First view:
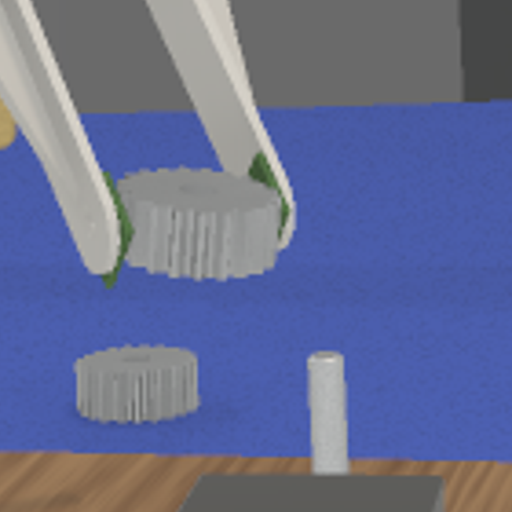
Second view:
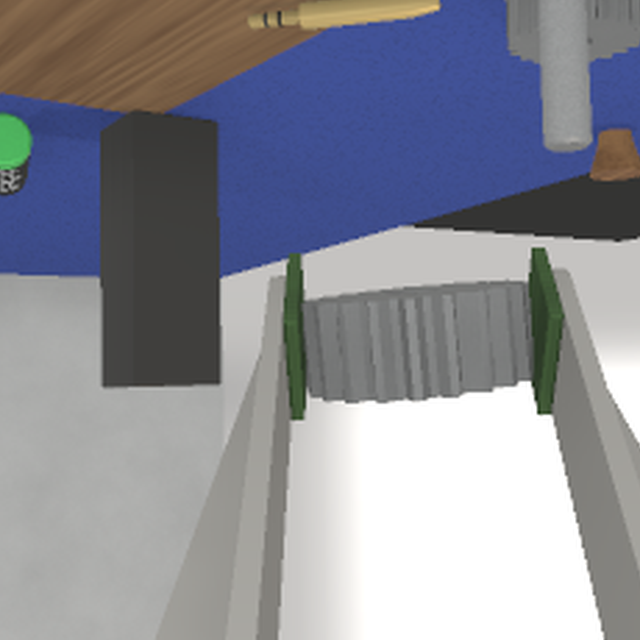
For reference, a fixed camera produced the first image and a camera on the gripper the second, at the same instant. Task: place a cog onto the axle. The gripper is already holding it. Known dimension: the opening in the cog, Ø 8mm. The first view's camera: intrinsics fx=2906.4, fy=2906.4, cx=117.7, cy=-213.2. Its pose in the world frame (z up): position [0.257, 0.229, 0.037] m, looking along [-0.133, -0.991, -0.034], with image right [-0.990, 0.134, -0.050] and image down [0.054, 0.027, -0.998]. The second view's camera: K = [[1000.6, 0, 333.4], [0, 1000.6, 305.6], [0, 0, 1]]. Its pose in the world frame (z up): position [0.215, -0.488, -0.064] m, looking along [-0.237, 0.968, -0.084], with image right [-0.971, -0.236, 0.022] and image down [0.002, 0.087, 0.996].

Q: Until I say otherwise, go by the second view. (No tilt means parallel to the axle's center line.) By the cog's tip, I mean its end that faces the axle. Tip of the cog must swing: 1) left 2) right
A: 2
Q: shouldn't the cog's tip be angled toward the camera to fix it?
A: no
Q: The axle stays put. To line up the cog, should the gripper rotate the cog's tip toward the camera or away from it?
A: Rotate the tip 9° away from the camera.
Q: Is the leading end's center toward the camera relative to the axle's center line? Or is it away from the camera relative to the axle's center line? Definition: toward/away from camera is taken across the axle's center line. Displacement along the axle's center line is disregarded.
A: Toward
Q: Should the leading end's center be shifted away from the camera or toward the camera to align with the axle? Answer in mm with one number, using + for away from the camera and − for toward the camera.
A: 10.4
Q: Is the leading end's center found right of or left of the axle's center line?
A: Left
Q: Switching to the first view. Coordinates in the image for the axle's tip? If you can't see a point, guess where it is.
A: [325, 354]
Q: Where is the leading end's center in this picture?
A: [193, 254]
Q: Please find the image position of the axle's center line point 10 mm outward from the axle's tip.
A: [323, 306]
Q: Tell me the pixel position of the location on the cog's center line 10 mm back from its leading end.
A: [197, 206]
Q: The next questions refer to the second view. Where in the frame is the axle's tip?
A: [568, 147]
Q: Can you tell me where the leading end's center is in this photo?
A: [412, 291]
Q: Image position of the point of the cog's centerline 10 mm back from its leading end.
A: [418, 359]
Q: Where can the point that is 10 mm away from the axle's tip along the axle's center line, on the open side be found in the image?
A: [570, 211]
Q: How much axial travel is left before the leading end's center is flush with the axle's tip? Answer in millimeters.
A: 22.5 mm
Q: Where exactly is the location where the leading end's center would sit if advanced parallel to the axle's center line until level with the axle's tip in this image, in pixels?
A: [407, 140]
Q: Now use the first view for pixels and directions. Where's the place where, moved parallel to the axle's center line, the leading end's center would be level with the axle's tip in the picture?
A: [199, 364]
